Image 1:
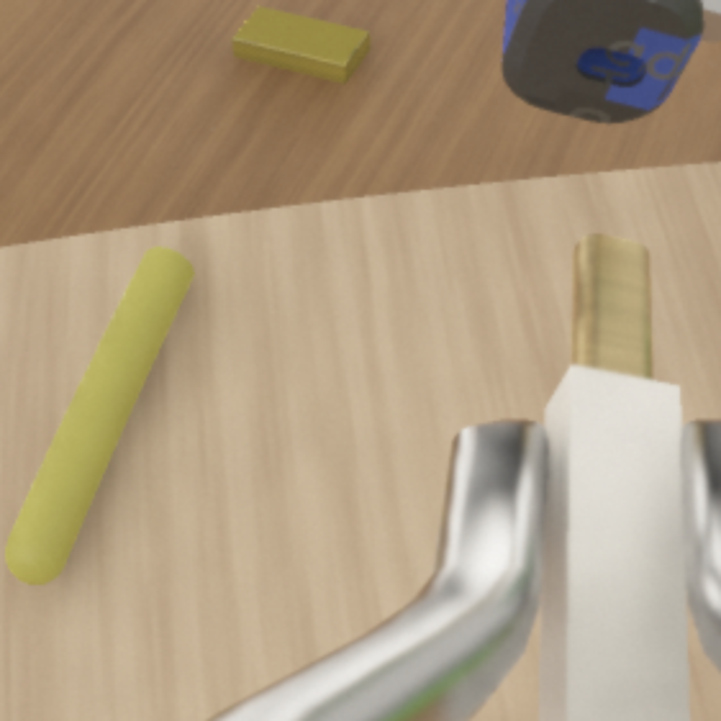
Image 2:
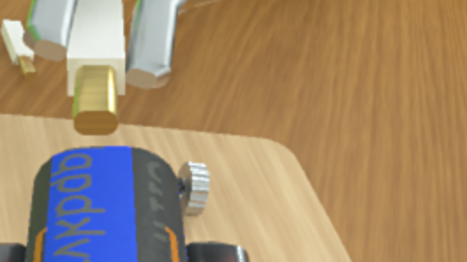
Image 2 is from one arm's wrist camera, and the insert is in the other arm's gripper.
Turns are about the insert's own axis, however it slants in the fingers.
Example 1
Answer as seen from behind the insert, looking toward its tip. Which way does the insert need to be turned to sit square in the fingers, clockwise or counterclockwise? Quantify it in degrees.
20 degrees counterclockwise

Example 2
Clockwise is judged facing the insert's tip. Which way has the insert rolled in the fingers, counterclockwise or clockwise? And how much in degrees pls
20 degrees counterclockwise

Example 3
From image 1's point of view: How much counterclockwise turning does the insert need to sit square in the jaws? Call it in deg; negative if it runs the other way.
20

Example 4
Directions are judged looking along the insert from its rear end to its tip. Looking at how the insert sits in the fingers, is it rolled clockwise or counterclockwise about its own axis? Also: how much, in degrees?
20 degrees clockwise
